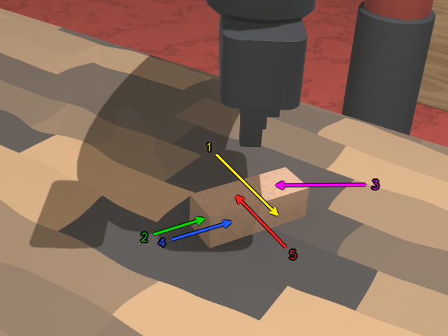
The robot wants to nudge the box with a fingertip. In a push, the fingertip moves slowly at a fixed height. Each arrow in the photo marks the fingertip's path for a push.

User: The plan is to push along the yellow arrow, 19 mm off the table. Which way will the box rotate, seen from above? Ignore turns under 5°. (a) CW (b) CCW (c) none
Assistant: a
